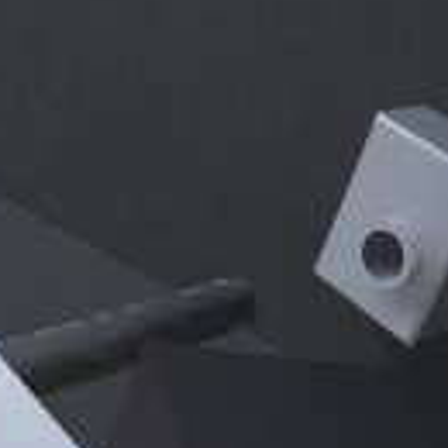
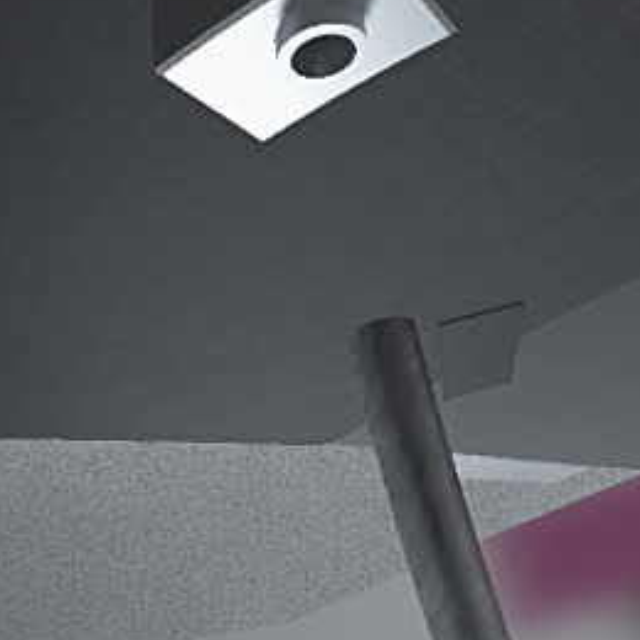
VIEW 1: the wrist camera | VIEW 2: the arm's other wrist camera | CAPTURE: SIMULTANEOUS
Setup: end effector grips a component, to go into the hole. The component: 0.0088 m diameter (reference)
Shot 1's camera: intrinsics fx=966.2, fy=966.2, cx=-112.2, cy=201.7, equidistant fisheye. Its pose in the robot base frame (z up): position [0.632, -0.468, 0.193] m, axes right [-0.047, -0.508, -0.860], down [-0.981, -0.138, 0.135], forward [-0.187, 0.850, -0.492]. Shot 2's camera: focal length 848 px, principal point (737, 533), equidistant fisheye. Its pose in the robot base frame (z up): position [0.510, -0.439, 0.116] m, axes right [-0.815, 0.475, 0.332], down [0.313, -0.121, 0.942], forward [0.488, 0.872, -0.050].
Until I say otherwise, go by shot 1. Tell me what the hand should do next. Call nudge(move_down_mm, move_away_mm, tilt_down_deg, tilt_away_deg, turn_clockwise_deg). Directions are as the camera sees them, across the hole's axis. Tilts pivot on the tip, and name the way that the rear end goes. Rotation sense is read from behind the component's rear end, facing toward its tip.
nudge(0.4, -0.4, 0, 0, 0)
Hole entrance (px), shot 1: (382, 255)
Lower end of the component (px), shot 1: (236, 303)
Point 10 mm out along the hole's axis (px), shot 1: (356, 265)
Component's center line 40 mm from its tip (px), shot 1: (48, 362)
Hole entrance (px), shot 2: (323, 56)
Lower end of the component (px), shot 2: (381, 333)
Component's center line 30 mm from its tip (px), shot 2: (446, 564)
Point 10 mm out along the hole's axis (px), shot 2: (331, 107)
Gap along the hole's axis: 46.2 mm
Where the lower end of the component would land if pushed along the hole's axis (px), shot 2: (325, 58)
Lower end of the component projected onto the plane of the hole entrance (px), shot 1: (380, 254)
